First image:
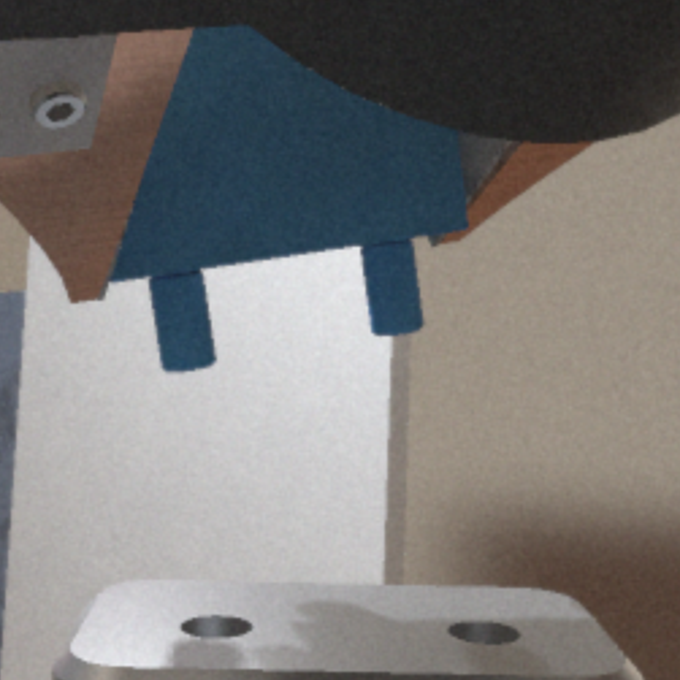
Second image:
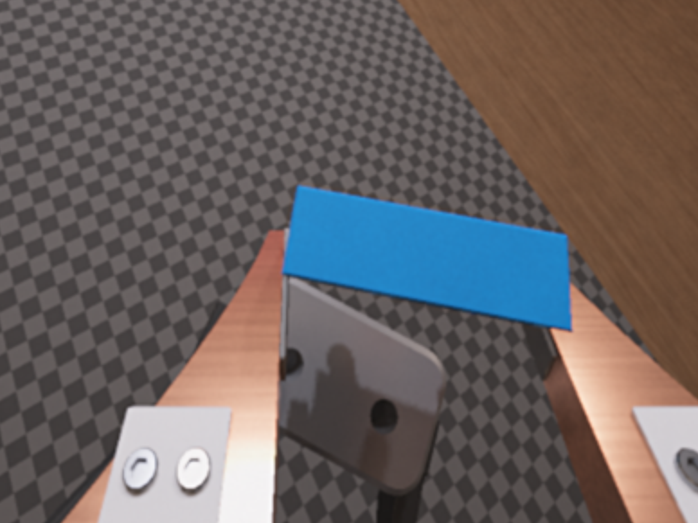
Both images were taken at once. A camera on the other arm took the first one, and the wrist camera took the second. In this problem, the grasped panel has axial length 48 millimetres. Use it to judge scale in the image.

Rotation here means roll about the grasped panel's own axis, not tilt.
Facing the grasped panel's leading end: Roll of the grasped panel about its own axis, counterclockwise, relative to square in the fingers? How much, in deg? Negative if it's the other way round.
10
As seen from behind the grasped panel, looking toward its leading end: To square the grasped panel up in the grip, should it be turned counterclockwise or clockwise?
counterclockwise
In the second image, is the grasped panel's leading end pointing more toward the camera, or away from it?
away
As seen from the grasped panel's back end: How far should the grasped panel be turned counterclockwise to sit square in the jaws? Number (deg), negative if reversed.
10
